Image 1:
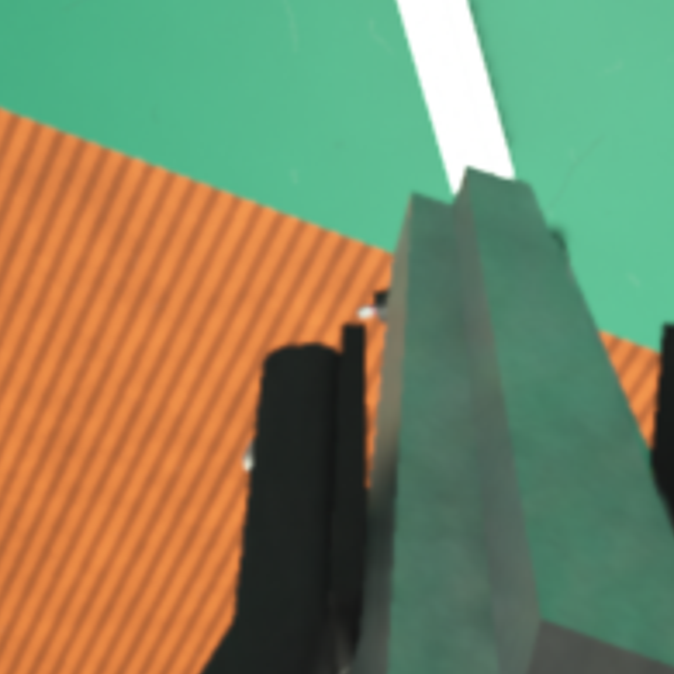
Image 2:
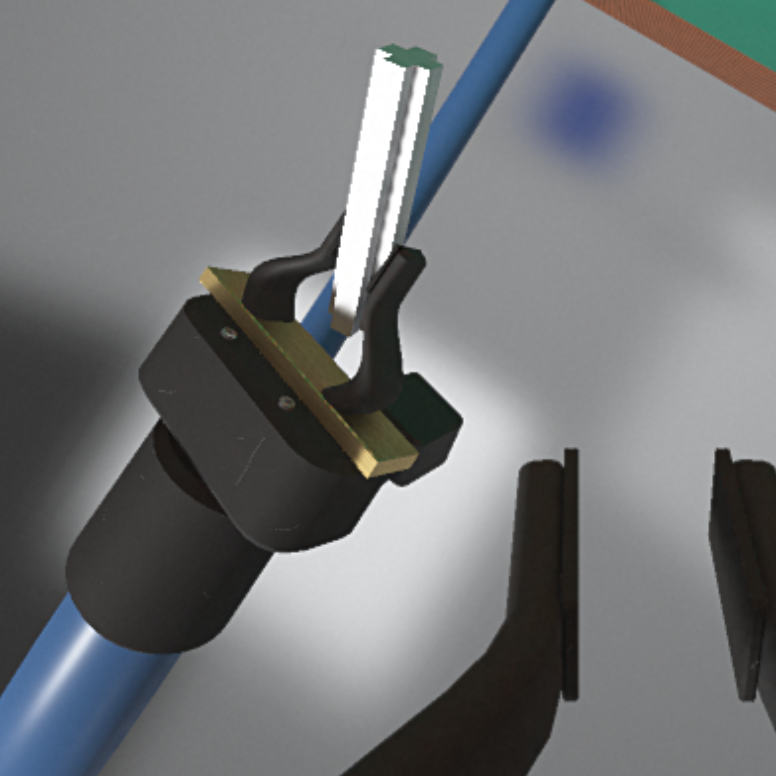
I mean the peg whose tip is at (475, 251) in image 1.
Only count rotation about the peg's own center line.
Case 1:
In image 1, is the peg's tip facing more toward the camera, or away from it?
away

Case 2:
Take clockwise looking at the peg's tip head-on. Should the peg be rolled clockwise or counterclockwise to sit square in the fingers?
clockwise

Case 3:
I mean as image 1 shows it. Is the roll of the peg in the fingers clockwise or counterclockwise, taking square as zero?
clockwise

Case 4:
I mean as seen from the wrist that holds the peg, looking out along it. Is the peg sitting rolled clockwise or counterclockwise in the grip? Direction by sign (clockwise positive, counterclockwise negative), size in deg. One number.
17.2

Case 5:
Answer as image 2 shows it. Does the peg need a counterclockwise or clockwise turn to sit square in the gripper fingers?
clockwise
